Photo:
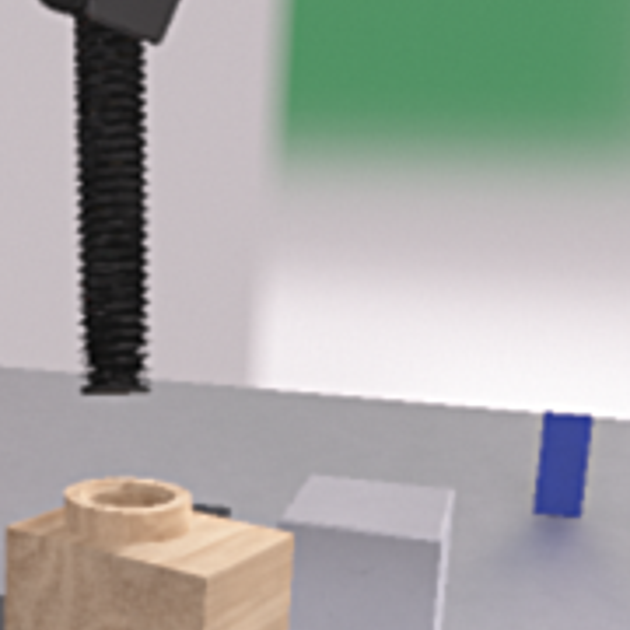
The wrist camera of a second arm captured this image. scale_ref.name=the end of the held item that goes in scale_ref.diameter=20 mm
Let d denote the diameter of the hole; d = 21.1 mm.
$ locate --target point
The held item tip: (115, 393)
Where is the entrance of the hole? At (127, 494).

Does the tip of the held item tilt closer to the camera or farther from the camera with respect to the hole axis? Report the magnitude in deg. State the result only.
Closer, 13°

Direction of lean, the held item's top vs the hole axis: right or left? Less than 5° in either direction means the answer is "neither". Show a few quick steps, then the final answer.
Tip at (115, 393)
50 mm back along its center line: (112, 204)
If it were straight, that would be at (121, 201)
The difference has a component of 9.1 px left
At about 3.84 px/mm, that's 9.1 / 3.84 = 2.4 mm
Its top leans asin(2.4 / 50) = 3° that way, so its tip points right
Answer: neither
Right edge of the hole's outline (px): (168, 495)
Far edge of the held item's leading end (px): (115, 395)
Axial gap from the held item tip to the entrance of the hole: 24.4 mm
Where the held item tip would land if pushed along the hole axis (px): (112, 482)
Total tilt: 14°
